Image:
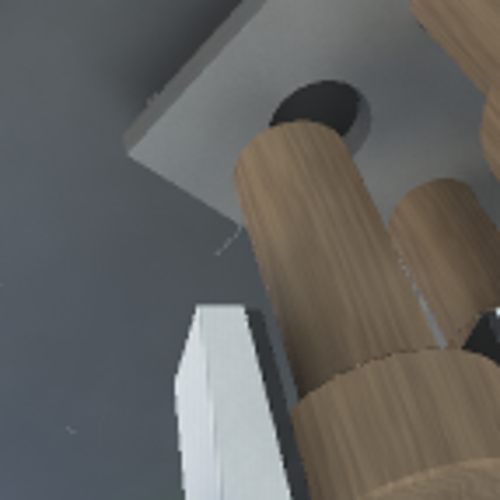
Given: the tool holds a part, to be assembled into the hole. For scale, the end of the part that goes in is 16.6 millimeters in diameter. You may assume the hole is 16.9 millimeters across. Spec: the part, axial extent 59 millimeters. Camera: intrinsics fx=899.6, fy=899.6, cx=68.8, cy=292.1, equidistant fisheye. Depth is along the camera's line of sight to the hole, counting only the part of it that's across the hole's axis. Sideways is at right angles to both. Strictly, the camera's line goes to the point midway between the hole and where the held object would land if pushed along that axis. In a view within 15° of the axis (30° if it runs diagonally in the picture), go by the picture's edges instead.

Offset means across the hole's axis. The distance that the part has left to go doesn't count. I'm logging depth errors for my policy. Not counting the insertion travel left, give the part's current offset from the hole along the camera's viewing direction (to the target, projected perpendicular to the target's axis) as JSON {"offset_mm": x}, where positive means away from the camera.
{"offset_mm": -6.8}
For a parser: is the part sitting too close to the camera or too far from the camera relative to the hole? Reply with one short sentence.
It is too close to the camera.
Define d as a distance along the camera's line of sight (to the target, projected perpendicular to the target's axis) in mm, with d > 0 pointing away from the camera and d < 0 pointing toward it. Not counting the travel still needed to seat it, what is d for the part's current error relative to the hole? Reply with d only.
-6.8
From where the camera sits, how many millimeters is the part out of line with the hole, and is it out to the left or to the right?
6.5 mm, to the left
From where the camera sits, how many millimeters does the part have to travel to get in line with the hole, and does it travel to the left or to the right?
6.5 mm, to the right
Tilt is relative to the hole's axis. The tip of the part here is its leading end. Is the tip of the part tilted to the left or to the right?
The tip is tilted to the right.
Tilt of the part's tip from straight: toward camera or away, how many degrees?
Toward, 2°
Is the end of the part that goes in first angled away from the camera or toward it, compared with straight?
toward
